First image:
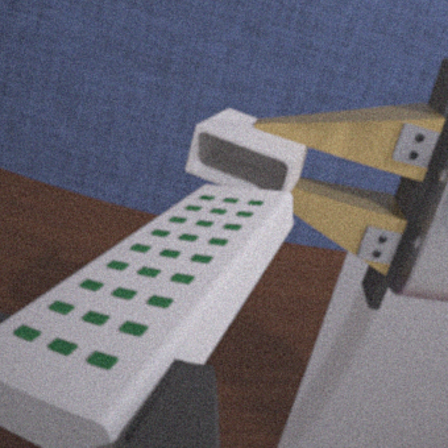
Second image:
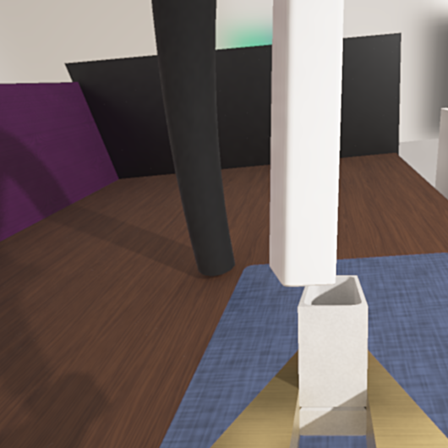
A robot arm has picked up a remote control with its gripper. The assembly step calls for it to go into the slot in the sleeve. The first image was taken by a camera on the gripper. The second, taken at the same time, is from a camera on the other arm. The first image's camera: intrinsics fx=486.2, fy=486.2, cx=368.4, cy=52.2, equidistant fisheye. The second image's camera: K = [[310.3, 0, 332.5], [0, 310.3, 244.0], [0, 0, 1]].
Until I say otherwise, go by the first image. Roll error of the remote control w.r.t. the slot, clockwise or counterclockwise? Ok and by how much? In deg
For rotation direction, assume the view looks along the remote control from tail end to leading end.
counterclockwise, 17°
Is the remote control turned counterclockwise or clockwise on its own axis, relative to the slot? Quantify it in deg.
counterclockwise, 17°
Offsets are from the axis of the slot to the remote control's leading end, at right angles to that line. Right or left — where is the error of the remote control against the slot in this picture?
Right
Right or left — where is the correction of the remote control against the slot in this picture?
Left
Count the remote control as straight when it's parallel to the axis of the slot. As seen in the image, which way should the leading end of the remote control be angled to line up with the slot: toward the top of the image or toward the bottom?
top
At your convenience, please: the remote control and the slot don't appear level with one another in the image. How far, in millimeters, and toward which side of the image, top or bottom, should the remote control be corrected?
Toward the top, 13.8 mm
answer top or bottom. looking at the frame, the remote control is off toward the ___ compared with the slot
bottom
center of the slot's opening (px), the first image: (237, 167)
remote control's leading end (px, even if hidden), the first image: (246, 206)
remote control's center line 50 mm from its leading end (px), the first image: (195, 258)
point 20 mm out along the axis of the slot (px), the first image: (221, 182)
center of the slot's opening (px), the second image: (333, 288)
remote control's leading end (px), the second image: (297, 274)
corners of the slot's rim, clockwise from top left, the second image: (311, 276), (354, 276), (363, 305), (302, 305)
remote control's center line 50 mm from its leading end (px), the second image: (301, 118)
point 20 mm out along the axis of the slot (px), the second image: (333, 232)
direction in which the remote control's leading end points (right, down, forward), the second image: [-0.03, 1.00, 0.08]
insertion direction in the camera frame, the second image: [0.00, 0.99, 0.12]
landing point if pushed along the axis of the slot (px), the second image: (298, 295)
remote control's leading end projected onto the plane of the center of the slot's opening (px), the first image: (251, 200)
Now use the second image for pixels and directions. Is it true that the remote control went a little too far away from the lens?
No
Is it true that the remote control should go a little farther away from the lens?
Yes
